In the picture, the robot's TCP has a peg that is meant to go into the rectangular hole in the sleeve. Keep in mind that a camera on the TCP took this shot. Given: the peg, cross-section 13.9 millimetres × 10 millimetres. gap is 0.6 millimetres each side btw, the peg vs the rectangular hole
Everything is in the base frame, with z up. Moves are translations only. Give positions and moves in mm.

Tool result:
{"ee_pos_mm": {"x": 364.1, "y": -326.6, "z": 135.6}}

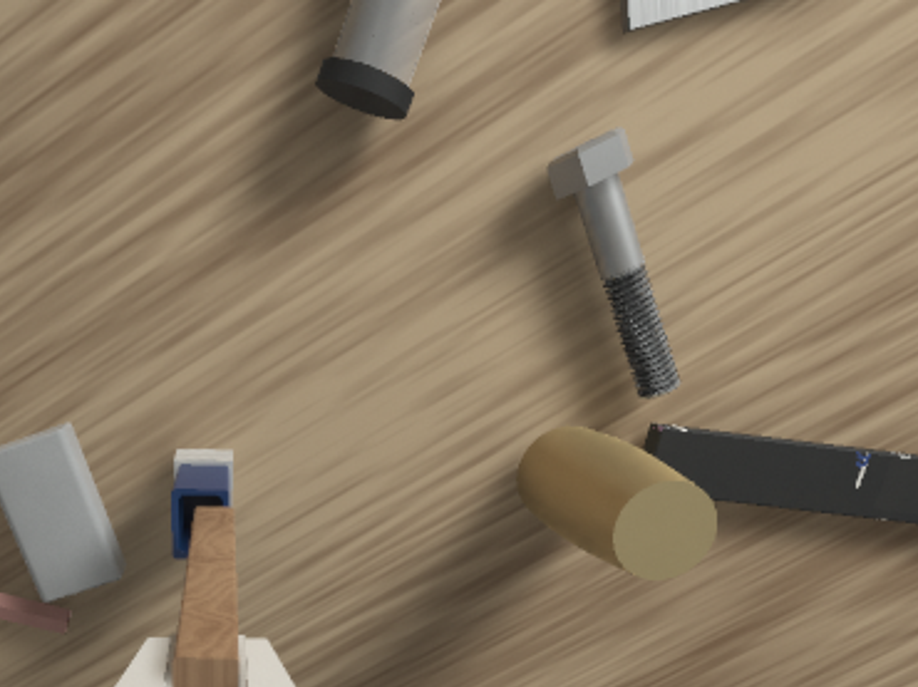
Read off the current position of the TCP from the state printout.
{"x": 364.1, "y": -326.6, "z": 135.6}
